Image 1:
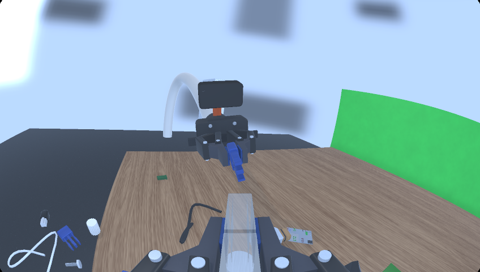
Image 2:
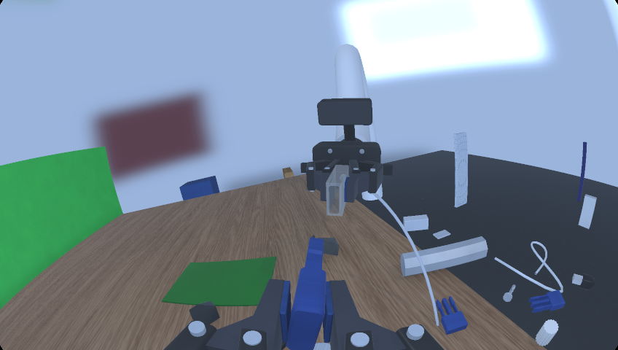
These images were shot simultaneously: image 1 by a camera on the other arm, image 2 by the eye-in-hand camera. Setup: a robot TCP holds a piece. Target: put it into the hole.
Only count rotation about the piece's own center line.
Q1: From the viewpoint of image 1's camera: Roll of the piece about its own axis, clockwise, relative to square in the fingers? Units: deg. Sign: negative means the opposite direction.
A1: -7.4
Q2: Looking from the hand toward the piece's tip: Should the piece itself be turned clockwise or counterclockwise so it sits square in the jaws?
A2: Counterclockwise
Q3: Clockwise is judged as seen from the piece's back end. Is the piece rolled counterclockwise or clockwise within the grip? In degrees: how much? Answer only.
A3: 7.4° clockwise
